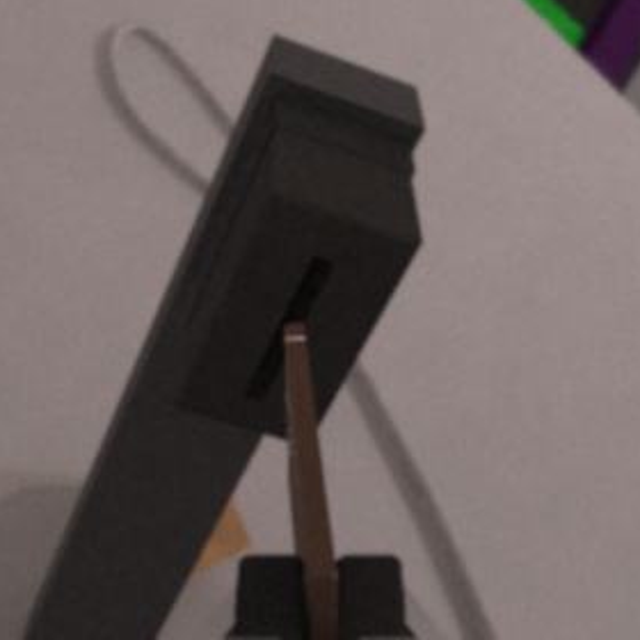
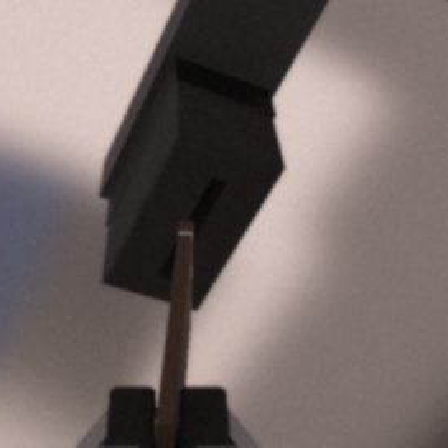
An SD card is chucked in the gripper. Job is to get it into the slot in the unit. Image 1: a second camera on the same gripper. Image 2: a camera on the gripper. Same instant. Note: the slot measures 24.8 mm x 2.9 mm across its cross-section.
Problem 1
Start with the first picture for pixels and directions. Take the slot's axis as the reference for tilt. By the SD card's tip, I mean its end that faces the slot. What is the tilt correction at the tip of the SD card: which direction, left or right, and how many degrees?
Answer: Right, 6°
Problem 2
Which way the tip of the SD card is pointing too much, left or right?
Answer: It points too much to the left.
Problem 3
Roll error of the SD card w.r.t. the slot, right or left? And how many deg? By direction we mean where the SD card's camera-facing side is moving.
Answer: 22° left
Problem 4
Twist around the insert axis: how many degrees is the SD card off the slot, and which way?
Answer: 22°, counterclockwise
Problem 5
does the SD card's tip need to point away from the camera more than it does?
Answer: no
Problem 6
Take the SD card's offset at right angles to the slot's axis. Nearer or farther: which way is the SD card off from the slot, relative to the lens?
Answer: Farther
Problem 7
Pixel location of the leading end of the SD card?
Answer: (295,405)
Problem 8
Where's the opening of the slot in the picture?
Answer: (287,332)
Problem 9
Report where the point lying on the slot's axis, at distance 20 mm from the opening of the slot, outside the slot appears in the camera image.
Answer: (282,458)
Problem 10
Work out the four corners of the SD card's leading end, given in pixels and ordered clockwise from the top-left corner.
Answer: (284,323), (303,322), (305,479), (288,480)
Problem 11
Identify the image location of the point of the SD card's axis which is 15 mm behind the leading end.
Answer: (306,511)
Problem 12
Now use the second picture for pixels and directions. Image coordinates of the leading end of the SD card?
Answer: (185,275)
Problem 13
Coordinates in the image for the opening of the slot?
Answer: (191,230)
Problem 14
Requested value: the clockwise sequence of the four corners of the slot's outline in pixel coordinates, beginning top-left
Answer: (212,176), (228,182), (172,279), (157,275)
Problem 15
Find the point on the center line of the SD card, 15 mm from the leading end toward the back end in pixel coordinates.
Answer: (177,357)
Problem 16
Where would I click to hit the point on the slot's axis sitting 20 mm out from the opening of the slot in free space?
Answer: (194,324)
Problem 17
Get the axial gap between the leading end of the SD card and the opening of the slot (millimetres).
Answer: 11.3
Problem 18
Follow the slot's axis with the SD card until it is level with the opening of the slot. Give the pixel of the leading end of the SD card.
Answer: (184,226)
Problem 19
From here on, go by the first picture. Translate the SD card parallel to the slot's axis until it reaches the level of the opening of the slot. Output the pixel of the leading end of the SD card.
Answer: (297,338)
